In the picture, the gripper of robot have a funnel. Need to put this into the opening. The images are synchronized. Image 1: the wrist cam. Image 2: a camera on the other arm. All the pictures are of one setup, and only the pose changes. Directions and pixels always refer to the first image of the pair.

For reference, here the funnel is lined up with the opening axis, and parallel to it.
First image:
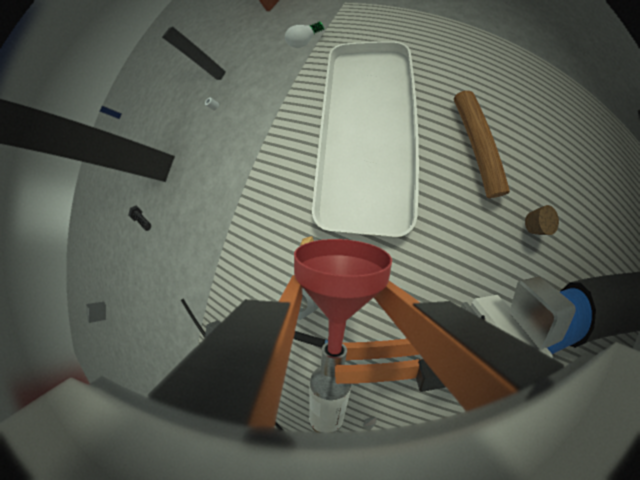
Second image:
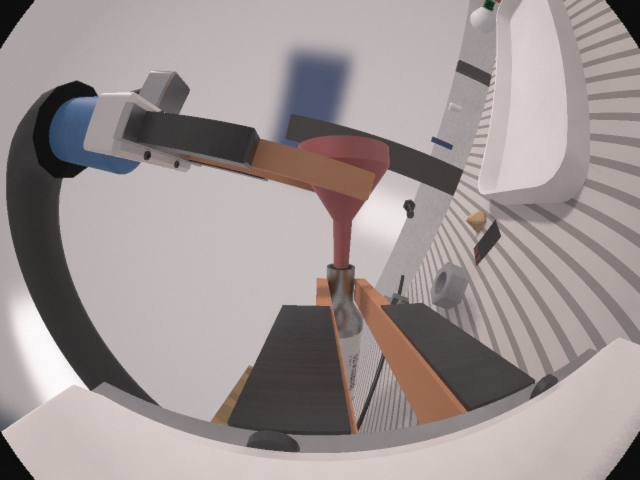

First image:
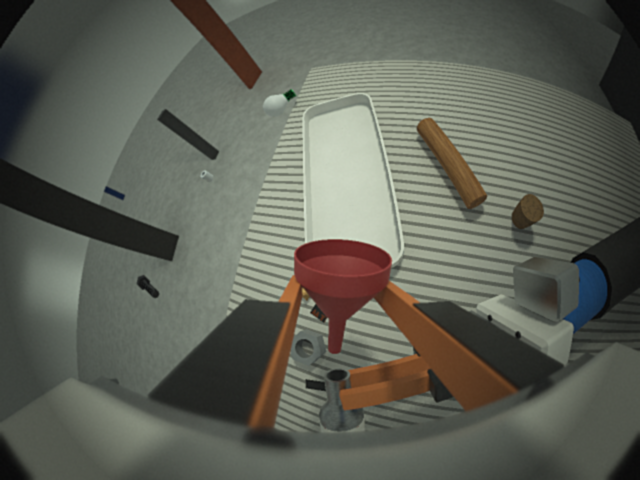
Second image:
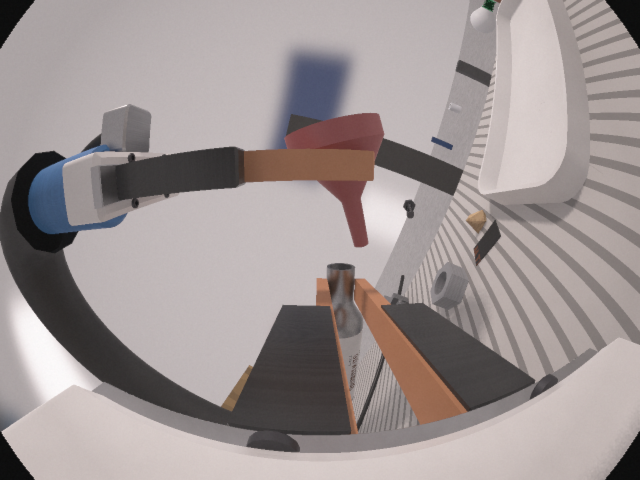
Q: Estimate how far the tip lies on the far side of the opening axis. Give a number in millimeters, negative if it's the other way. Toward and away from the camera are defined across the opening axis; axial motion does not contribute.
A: +10.9
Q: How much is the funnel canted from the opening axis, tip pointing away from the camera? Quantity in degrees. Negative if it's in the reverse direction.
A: +18
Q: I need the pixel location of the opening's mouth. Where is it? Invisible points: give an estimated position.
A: (337,374)
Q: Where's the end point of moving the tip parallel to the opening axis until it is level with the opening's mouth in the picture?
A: (336,365)

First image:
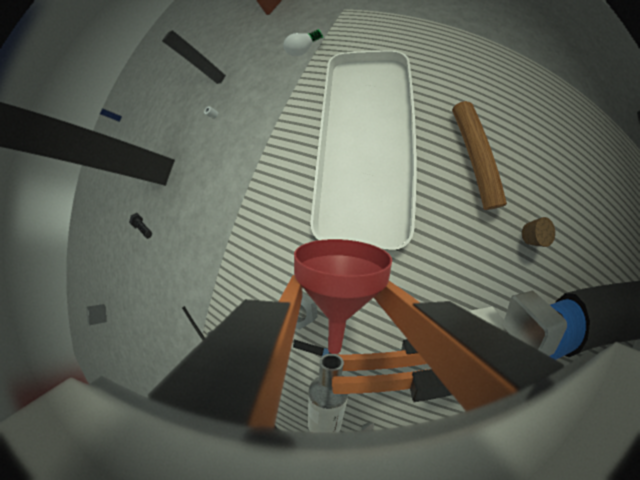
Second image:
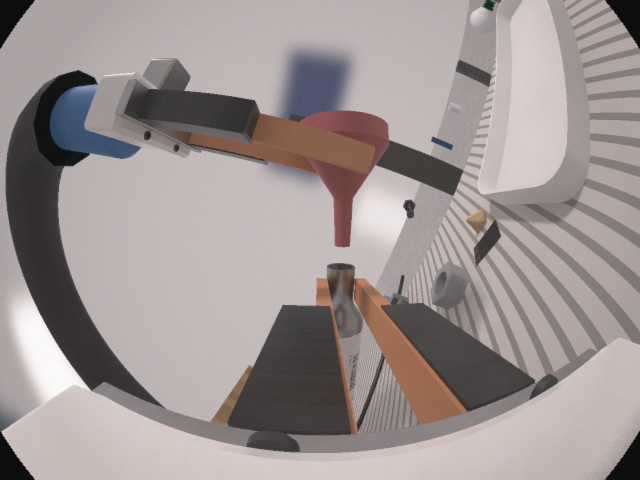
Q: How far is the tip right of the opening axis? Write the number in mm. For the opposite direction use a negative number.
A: +1.0
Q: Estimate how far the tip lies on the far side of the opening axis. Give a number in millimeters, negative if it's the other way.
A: +0.2
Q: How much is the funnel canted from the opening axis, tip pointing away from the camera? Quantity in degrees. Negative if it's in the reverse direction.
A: +1
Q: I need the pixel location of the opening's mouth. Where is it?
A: (331,362)
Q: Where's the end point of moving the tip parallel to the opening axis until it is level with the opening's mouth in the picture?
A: (333,361)

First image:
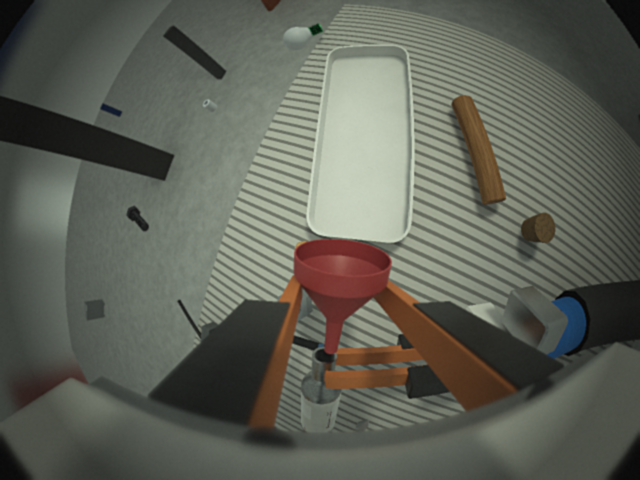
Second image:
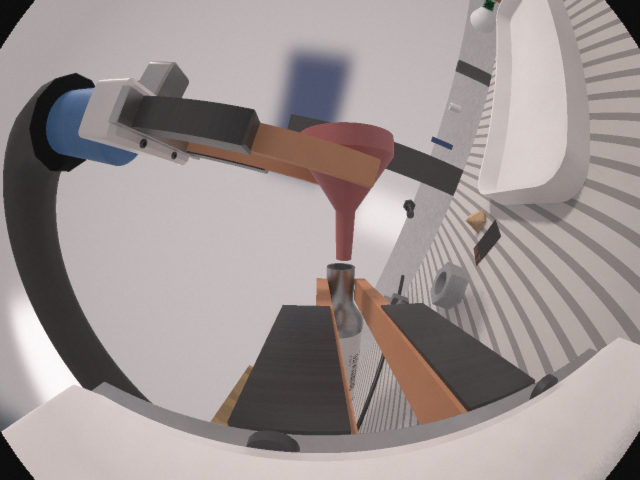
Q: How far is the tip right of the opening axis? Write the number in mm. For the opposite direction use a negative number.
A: +3.5
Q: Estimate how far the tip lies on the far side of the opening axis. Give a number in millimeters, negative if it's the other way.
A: +0.8
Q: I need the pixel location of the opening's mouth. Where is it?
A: (324,355)
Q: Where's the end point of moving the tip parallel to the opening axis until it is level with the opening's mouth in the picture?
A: (330,355)
